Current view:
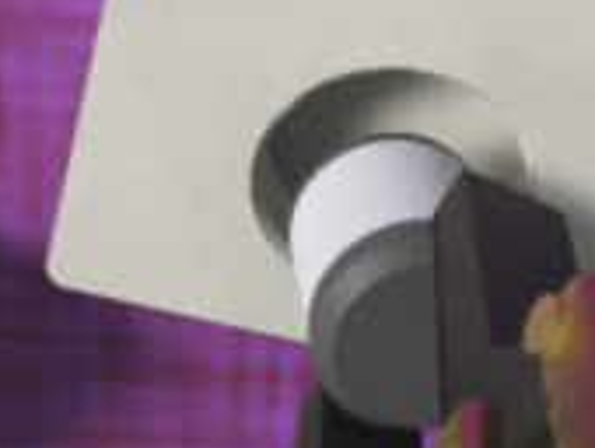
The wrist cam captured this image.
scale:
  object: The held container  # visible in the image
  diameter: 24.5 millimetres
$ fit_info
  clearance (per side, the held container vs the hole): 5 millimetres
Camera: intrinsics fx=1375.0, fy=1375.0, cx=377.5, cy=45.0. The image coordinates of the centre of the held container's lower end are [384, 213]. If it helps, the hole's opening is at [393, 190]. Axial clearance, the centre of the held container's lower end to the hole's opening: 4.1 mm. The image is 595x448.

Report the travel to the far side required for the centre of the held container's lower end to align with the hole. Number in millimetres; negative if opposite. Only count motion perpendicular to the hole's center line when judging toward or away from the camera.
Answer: -0.6
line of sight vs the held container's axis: 30°
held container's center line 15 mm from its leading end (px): [405, 276]
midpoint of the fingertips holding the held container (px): [426, 314]
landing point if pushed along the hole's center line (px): [385, 193]
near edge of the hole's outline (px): [393, 75]
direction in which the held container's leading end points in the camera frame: [-0.15, -0.37, 0.92]
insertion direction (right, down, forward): [0.01, -0.50, 0.87]
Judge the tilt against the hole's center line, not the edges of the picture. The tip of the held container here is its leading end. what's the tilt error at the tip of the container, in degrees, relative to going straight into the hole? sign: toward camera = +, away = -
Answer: -8°
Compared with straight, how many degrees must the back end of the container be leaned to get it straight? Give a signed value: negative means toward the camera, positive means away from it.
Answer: +8°
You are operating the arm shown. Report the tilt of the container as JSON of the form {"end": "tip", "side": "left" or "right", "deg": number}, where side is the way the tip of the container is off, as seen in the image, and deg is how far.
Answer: {"end": "tip", "side": "left", "deg": 9}
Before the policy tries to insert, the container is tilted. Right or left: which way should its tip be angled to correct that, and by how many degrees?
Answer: Right, 9 degrees
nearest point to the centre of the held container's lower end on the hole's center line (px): [393, 209]
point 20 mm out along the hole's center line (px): [393, 292]
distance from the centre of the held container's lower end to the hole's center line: 1.2 mm
